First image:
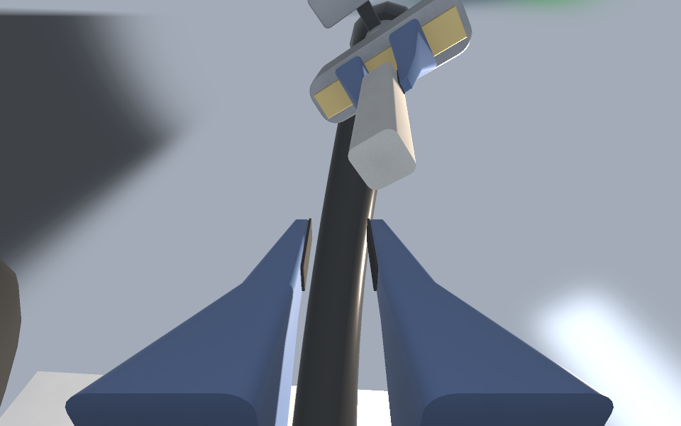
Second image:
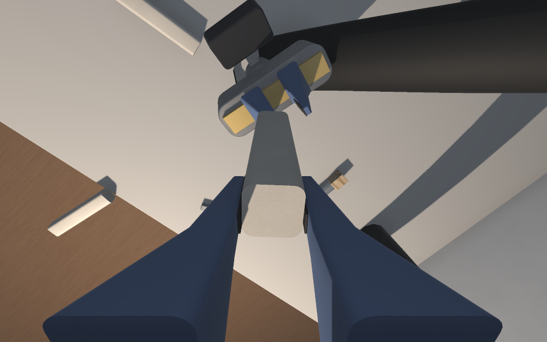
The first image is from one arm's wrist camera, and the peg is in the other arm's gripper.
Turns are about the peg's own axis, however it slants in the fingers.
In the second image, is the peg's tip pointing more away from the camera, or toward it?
away

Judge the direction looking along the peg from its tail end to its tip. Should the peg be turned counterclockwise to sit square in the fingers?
yes
